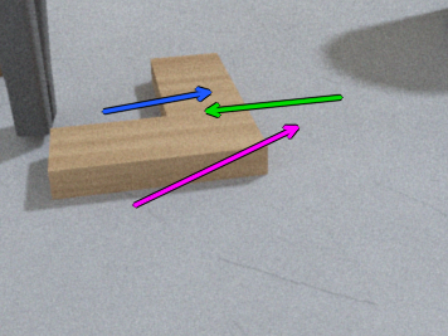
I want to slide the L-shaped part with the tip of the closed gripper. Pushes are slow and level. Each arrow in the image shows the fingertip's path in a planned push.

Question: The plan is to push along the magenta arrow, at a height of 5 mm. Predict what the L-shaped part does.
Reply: It slides, and turns counterclockwise by about 20° (seen from above).
